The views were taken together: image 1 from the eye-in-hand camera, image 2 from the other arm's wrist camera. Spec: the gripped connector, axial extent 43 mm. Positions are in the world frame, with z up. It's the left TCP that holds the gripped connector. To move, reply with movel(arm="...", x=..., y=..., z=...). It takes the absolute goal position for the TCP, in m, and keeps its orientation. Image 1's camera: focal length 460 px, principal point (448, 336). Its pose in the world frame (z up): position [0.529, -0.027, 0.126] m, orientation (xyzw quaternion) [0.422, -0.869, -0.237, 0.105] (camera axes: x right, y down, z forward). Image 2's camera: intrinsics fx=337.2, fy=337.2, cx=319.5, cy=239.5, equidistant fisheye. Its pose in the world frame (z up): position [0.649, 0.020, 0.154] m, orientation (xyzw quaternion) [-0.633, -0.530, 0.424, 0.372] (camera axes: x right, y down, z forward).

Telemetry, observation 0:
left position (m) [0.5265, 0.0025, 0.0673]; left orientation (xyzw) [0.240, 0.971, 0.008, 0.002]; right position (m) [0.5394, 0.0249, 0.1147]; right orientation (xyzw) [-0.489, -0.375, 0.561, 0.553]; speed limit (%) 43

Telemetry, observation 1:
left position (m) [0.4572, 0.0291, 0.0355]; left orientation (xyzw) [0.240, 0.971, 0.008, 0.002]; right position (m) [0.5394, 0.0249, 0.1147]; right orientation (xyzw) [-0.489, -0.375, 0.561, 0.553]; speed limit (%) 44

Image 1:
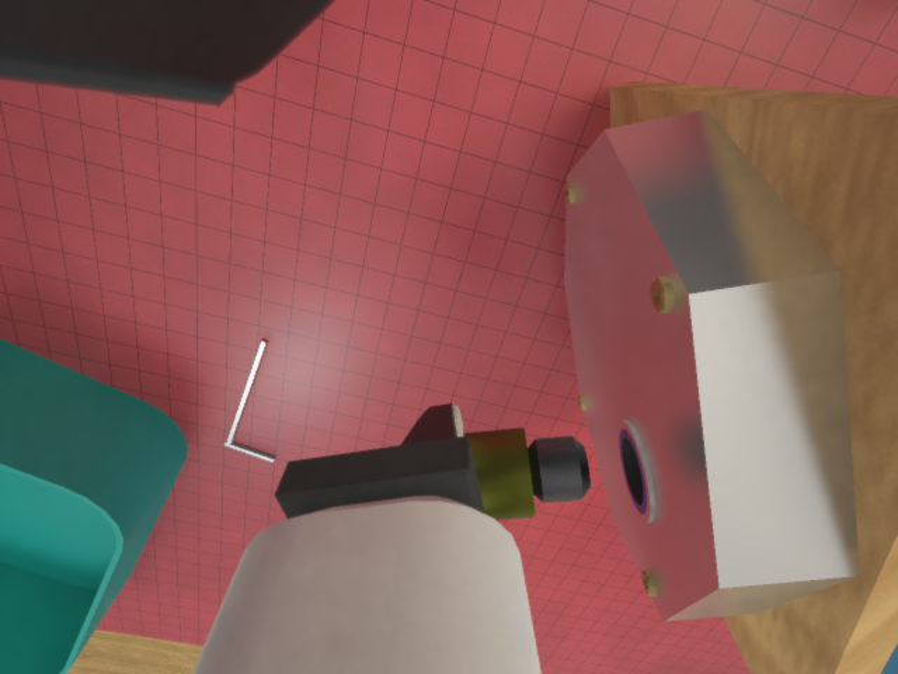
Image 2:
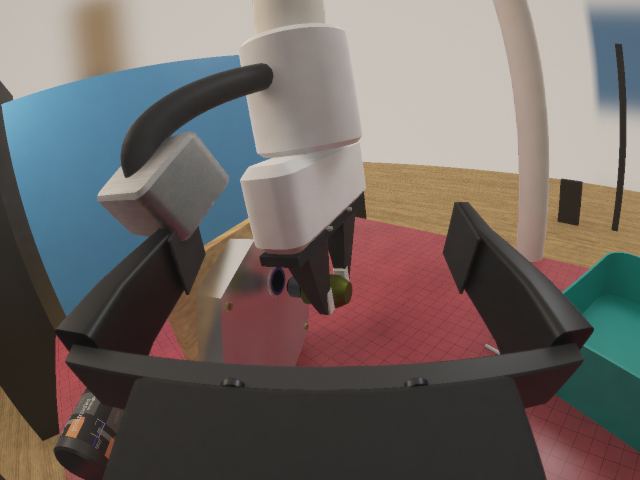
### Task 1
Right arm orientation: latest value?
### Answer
[-0.489, -0.375, 0.561, 0.553]
